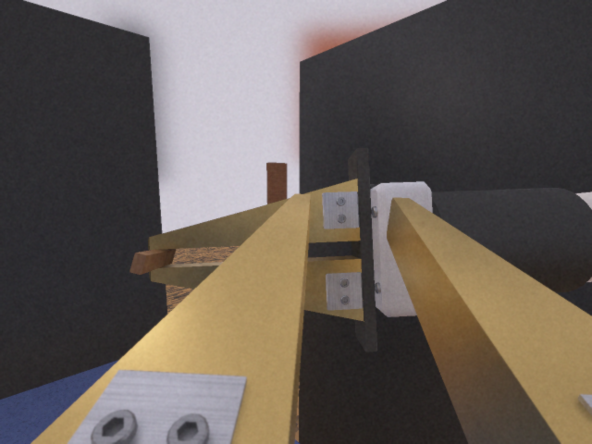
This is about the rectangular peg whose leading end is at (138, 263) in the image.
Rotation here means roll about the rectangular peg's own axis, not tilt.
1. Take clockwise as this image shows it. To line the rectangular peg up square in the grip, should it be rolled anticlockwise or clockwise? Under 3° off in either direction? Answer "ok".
Anticlockwise
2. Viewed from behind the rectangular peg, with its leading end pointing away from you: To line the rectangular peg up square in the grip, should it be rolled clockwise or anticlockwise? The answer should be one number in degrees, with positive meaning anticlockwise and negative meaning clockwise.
-18
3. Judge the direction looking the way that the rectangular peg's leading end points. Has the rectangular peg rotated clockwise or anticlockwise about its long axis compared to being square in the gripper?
Anticlockwise
